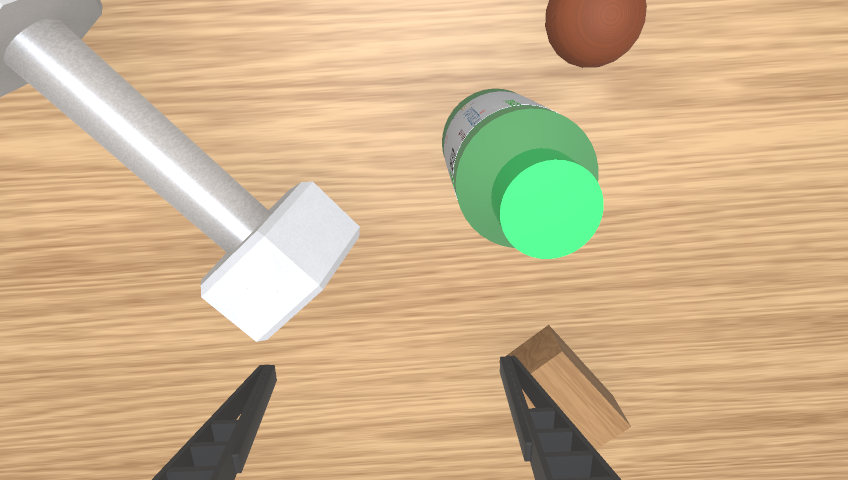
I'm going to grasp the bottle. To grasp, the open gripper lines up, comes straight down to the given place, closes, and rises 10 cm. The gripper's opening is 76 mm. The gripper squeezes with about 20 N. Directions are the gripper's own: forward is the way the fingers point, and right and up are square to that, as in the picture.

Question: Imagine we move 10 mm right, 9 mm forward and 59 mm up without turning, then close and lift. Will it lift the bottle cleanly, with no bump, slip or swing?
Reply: No.
